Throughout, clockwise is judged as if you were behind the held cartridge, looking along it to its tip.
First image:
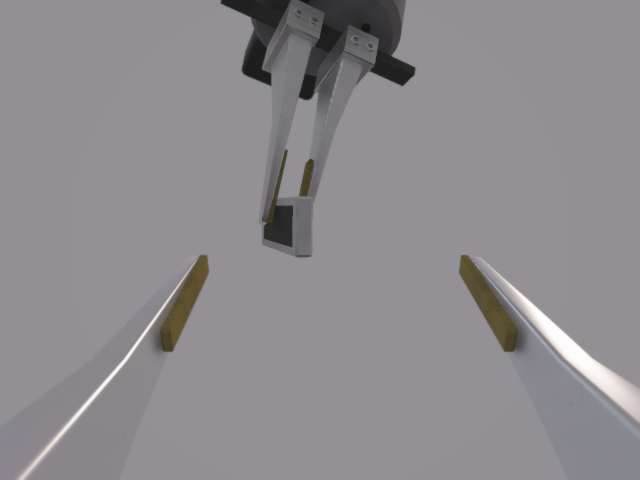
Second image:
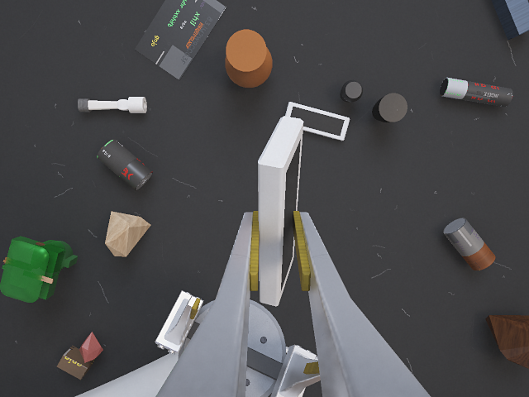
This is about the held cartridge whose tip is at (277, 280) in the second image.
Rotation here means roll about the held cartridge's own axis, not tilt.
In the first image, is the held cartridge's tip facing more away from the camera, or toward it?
Toward

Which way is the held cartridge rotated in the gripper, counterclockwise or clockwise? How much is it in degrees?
17.0 deg clockwise

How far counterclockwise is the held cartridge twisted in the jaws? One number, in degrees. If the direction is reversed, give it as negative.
-17.0
